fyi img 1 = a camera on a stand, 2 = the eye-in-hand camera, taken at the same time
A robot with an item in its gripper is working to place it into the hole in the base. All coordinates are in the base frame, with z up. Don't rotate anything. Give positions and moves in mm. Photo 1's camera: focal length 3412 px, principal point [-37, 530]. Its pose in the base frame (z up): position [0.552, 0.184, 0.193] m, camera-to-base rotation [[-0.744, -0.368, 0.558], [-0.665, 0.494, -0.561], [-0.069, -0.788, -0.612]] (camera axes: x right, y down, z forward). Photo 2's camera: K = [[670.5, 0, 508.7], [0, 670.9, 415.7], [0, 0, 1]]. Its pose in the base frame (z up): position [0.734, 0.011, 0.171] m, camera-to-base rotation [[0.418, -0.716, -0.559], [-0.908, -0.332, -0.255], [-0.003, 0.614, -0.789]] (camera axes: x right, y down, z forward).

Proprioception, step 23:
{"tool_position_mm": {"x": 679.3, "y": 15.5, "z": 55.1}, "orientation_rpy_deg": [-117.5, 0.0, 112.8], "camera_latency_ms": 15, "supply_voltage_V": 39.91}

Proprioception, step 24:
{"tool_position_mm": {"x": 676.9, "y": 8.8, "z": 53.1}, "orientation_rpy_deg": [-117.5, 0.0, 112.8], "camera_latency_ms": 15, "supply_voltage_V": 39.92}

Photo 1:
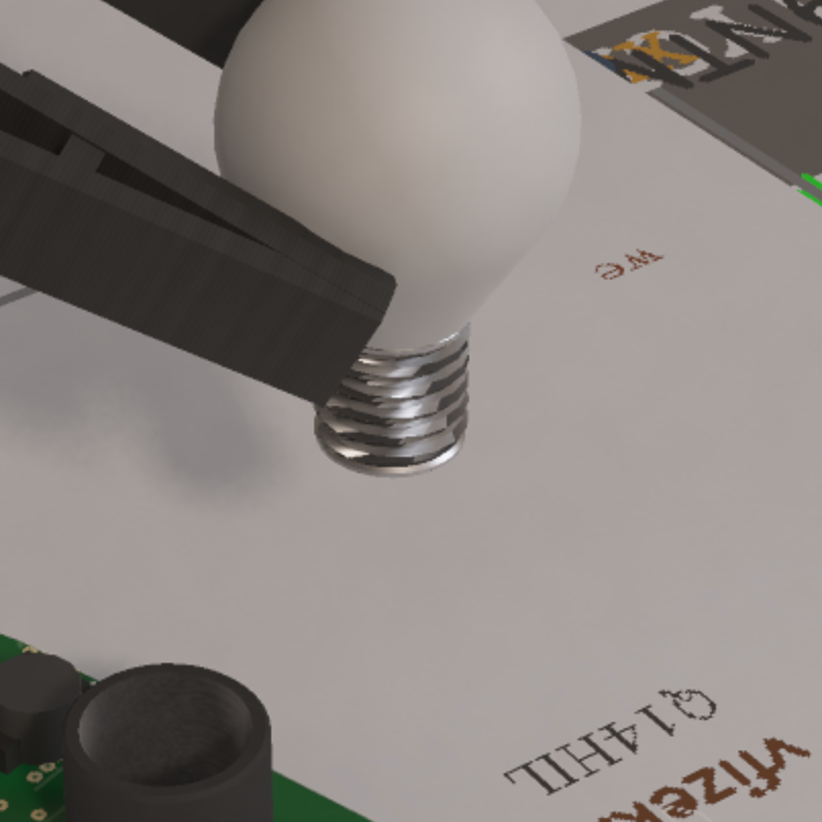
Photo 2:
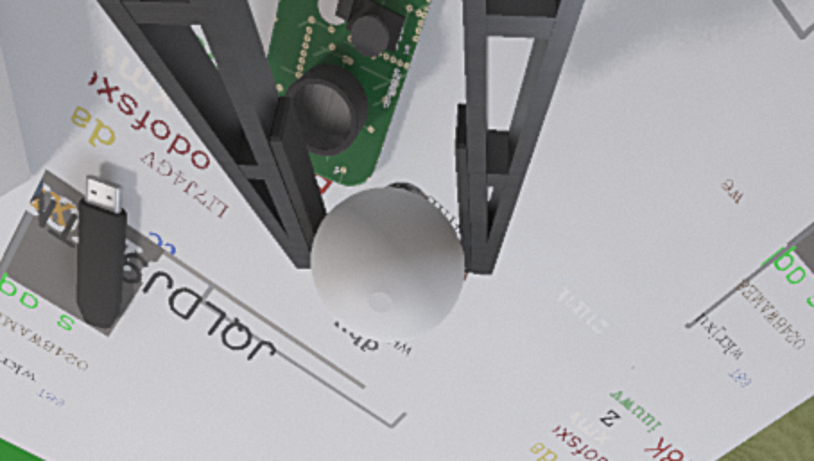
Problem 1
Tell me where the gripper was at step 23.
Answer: {"x": 679.3, "y": 15.5, "z": 55.1}
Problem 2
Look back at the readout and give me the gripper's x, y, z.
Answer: {"x": 676.9, "y": 8.8, "z": 53.1}
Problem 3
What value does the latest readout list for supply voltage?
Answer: 39.92 V
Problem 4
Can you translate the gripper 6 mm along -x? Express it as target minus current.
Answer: {"x": -6.0, "y": 0.0, "z": 0.0}
